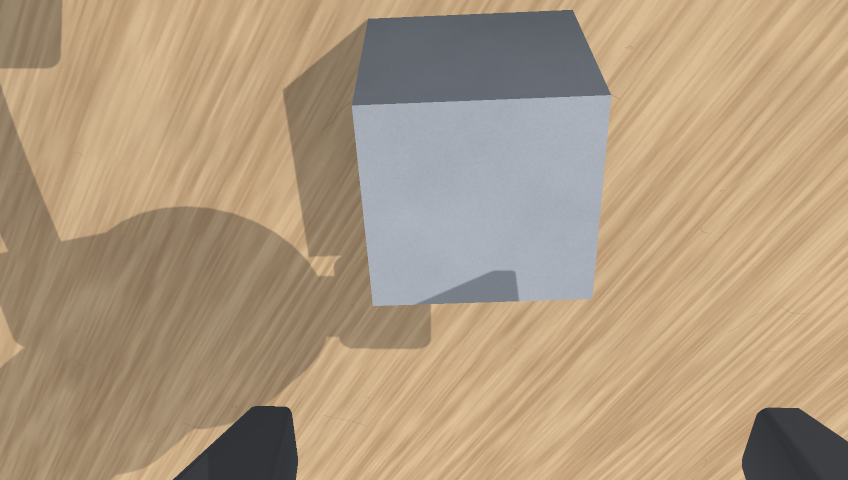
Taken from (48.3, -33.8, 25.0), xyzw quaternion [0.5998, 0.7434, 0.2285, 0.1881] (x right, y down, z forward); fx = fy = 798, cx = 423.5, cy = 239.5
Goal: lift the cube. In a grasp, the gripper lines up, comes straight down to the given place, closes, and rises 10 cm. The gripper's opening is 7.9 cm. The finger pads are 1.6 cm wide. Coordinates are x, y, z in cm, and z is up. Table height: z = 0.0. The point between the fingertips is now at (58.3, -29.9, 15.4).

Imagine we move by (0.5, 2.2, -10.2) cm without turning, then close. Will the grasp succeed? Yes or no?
No
